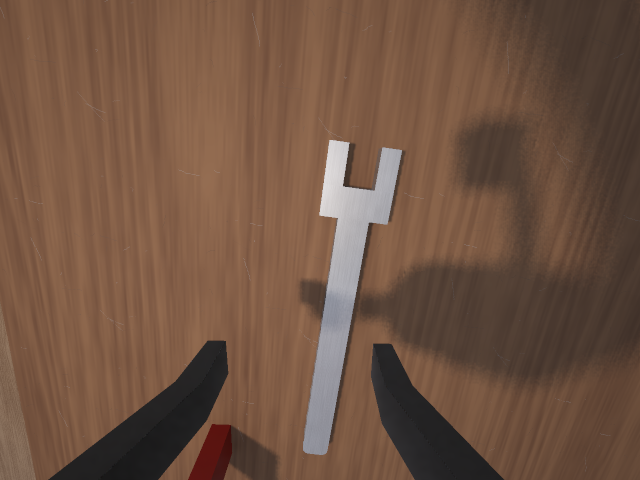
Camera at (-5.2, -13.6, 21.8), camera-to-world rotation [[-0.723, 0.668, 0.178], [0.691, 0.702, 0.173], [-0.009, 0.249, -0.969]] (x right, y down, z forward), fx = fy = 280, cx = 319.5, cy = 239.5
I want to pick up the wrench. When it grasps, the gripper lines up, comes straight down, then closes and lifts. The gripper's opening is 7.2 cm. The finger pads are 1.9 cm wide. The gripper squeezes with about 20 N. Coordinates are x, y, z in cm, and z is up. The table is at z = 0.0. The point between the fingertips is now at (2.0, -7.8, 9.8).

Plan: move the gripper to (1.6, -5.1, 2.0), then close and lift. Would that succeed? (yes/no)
no

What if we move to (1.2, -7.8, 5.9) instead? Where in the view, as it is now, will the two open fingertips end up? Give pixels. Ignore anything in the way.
(256, 309) and (371, 311)

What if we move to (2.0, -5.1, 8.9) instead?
(269, 376) and (401, 379)

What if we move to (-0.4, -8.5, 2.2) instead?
(275, 264) and (372, 266)

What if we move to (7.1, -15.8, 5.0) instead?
(106, 278) and (217, 280)
